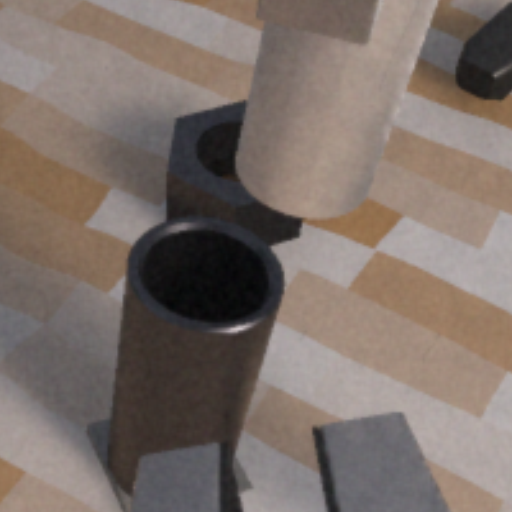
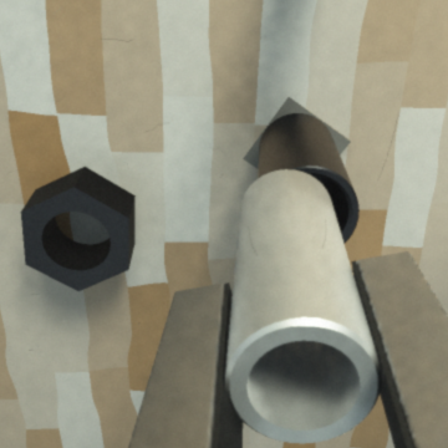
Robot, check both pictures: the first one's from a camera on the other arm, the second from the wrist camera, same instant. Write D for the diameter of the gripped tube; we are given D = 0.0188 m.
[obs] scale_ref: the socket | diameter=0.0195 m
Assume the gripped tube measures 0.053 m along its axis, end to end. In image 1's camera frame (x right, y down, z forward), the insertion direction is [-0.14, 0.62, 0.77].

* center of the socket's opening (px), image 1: (206, 270)
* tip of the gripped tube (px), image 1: (302, 171)
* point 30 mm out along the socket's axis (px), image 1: (239, 105)
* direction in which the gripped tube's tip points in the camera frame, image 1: [-0.14, 0.62, 0.77]
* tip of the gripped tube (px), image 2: (286, 213)
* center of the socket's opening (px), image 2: (308, 214)
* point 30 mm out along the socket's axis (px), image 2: (319, 276)
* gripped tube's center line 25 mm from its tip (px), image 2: (292, 273)
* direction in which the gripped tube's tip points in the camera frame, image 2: [0.02, -0.41, 0.91]
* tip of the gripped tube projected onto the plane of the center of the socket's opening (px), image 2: (282, 180)
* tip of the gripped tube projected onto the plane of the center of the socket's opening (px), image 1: (274, 270)
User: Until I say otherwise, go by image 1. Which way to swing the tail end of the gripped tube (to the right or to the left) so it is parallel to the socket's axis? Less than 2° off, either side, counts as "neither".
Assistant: neither
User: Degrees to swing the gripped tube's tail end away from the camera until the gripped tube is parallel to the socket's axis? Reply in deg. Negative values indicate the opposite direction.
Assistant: 0.0
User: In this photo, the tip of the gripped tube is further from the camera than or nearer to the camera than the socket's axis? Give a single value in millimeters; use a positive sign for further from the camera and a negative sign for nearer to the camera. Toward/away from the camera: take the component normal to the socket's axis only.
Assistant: 3.3
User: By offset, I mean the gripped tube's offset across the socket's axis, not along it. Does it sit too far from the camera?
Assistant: Yes.
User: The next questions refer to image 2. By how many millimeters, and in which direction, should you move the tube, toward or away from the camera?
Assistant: 9.5 mm away from the camera
